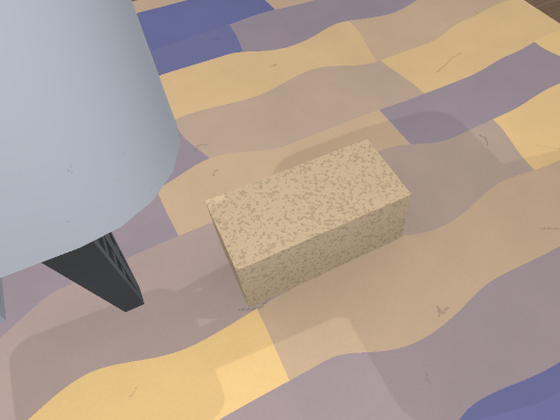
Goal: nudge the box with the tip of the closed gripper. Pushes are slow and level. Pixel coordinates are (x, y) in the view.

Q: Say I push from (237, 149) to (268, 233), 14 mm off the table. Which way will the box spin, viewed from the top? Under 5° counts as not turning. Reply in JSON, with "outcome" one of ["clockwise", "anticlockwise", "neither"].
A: {"outcome": "anticlockwise"}
